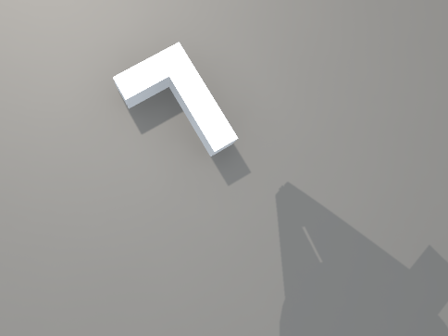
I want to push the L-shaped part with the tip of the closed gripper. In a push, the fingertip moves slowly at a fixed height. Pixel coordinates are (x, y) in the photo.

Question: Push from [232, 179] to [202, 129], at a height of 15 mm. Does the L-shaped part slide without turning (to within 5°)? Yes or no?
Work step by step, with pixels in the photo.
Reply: In the photo, it goes mostly up.
The center of mass is at [178, 94].
The push's line passes through the center of mass.
Pushing up, through the center of mass, slides it with almost no turn.
Answer: Yes
